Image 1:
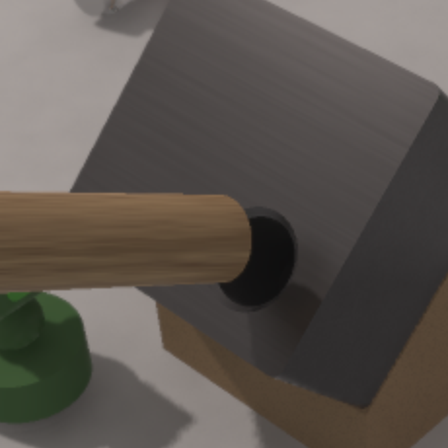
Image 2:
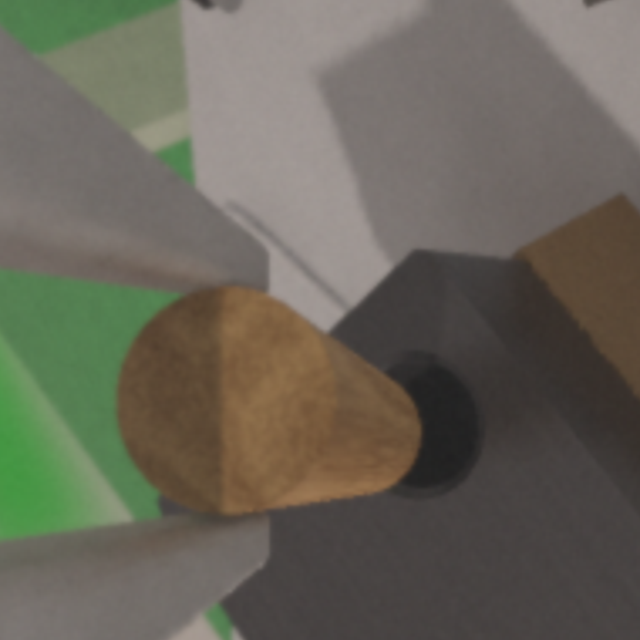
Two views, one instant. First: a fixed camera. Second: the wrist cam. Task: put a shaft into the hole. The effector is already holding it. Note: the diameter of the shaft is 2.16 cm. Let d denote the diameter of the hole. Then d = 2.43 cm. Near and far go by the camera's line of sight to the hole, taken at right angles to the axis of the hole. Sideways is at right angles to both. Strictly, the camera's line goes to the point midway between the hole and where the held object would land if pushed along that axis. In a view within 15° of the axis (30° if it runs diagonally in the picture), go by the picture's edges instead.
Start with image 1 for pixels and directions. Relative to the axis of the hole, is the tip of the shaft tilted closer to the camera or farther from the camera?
closer
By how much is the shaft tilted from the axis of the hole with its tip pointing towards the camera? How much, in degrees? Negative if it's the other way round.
8
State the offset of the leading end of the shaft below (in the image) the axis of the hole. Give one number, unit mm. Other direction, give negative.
-1.2
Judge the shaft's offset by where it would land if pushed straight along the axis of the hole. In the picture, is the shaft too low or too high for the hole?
It's too high in the picture.
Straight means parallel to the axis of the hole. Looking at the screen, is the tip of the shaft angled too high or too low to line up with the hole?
Too high
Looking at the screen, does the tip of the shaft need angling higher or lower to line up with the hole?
Lower
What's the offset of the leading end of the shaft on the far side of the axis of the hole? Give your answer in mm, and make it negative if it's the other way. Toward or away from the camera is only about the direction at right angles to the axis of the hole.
-1.7
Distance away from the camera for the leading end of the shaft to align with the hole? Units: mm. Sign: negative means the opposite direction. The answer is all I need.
1.7
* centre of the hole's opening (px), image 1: (251, 259)
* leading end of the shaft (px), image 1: (221, 239)
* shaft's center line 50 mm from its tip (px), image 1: (59, 241)
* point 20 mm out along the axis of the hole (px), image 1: (210, 239)
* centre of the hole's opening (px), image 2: (413, 425)
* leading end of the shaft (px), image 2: (358, 432)
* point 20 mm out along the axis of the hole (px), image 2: (364, 435)
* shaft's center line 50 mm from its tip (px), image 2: (303, 419)
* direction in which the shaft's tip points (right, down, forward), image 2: [0.22, 0.06, 0.97]
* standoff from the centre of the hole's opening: 18.4 mm
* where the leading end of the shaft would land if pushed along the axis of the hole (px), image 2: (403, 422)
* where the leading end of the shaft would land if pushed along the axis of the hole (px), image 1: (257, 257)
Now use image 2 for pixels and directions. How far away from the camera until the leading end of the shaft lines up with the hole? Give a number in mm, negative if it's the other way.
-1.9
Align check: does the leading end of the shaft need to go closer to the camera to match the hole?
yes
